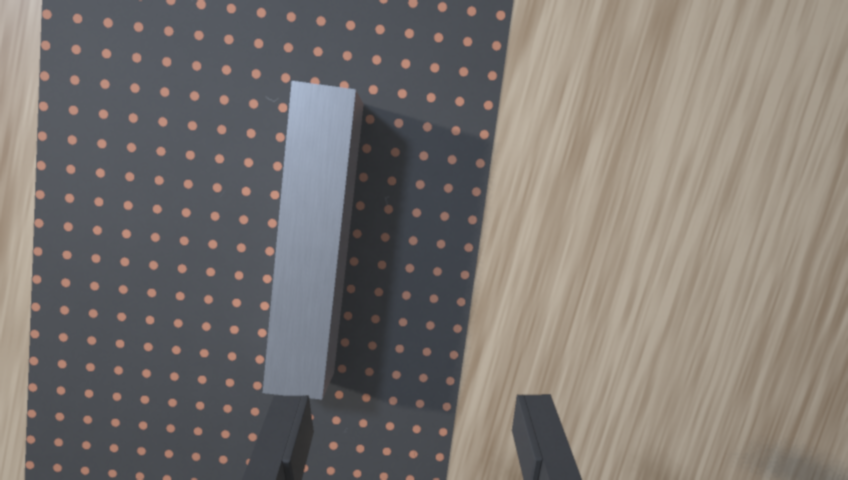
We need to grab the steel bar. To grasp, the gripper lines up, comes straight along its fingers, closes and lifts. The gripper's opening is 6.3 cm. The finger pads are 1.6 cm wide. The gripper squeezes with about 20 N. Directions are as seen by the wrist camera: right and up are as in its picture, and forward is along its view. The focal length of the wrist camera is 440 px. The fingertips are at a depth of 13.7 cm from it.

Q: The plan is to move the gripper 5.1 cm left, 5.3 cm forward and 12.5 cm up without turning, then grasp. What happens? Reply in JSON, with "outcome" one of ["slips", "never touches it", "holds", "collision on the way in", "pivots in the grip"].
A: {"outcome": "never touches it"}

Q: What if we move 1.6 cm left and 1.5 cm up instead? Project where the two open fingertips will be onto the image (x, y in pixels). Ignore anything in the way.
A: [260, 366] and [462, 365]

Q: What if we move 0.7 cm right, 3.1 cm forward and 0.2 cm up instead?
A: [351, 377] and [516, 376]
